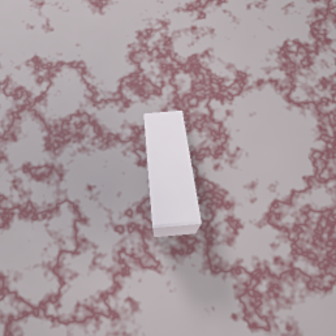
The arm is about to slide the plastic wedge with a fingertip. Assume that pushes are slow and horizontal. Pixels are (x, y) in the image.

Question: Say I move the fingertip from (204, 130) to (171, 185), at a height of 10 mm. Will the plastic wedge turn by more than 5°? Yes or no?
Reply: Yes
